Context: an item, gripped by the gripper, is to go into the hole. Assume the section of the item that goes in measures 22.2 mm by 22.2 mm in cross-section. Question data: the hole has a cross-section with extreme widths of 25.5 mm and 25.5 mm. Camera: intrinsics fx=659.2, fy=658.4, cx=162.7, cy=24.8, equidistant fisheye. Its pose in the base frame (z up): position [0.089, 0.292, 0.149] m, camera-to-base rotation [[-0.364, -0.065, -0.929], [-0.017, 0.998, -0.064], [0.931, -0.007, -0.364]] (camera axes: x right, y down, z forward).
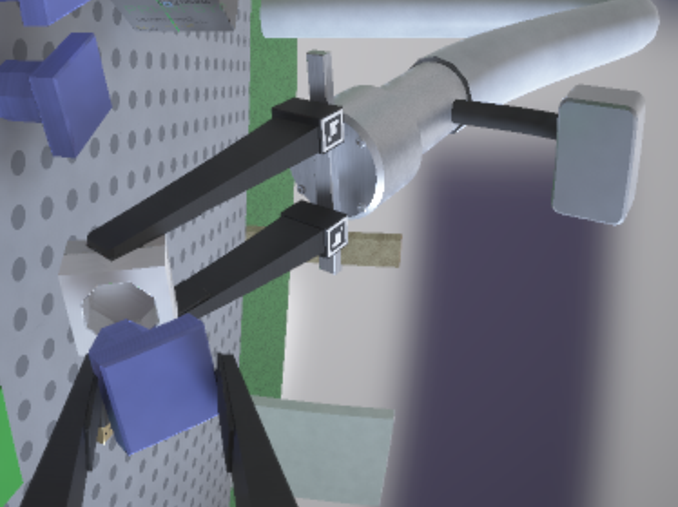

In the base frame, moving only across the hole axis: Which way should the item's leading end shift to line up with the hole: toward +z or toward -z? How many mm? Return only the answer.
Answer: 0.1 mm -z
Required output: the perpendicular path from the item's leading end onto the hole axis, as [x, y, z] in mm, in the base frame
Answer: [2.3, -7.4, -0.1]
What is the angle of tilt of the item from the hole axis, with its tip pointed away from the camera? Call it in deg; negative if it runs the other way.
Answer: 20.0
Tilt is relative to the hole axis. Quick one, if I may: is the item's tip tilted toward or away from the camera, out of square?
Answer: Away
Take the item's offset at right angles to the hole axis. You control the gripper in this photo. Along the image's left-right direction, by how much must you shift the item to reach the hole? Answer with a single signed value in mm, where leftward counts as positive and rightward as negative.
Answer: +1.6 mm
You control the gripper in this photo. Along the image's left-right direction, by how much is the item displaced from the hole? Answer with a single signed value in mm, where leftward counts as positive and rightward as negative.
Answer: -1.6 mm
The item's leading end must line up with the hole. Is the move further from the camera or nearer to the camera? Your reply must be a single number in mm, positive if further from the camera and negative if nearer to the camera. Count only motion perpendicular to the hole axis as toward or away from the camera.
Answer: -7.6
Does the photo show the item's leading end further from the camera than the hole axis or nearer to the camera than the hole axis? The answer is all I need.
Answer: further
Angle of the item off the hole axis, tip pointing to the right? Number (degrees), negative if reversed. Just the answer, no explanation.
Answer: -23.6
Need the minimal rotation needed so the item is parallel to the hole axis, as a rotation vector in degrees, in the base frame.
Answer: [-12, 25, 13]
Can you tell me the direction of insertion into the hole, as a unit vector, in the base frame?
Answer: [-0.90, -0.27, -0.35]
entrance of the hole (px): (119, 313)
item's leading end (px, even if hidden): (121, 350)
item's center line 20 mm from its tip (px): (145, 372)
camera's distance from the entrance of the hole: 23.6 cm
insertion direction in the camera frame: [0.00, -0.21, 0.98]
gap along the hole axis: 11.4 mm
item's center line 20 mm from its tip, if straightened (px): (117, 389)
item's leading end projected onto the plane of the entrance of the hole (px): (122, 330)
